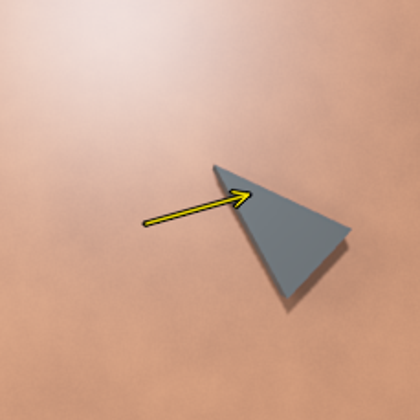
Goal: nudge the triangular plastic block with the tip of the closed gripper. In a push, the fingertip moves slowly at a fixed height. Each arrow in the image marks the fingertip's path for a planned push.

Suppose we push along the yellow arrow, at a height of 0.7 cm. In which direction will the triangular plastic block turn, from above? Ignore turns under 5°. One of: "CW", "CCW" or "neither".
CW
